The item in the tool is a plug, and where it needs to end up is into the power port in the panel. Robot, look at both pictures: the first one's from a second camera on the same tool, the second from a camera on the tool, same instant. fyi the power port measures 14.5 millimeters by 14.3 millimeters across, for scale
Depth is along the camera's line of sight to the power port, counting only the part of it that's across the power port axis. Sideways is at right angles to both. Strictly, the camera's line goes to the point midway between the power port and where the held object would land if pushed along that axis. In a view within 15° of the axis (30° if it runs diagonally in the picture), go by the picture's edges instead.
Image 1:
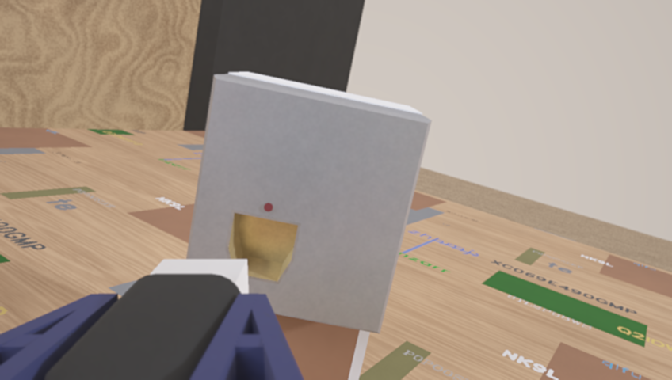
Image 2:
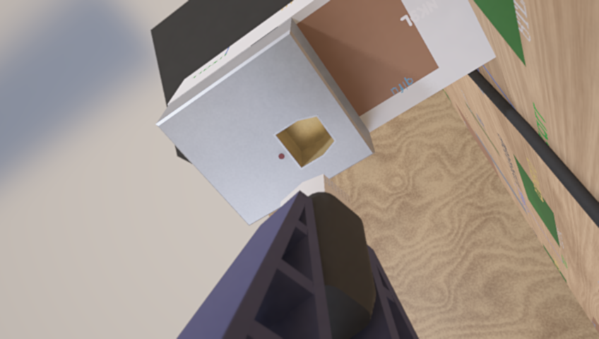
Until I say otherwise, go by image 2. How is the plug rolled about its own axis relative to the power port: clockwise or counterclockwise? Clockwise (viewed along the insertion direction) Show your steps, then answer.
Across its tip, its midline runs from (300, 216) to (336, 184)
Matched to the power port, that would run from (296, 213) to (340, 188)
So it's rolled about 12° counterclockwise
Answer: counterclockwise

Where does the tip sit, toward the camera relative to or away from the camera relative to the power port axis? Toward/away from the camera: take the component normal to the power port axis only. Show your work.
Image 2: tip at (318, 200), power port at (306, 140)
Image 1: tip at (208, 297), power port at (260, 248)
Let g be the gap along the axis, d the offset away from image 2's camera, and s the offset to the right in image 2
s ≈ 2.8 mm
In image 2 it looks 16.3 mm out along the axis: 0.44 g + 0.9 d - 0.02 s = 16.3
In image 1 it looks 11.3 mm out along the axis: 0.36 g - 0.31 d + 0.88 s = 11.3
Solving: g = 28.3 mm, d = 4.3 mm
Answer: away

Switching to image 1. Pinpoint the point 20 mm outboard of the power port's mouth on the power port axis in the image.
(245, 283)

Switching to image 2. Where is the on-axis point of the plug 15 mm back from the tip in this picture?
(319, 235)

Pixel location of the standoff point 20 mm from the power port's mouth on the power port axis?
(307, 171)

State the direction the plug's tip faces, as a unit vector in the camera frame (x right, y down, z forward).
[0.00, -0.49, 0.87]

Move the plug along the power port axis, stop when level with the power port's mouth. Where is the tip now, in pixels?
(315, 152)

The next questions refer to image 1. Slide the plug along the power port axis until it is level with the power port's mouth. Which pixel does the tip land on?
(238, 244)
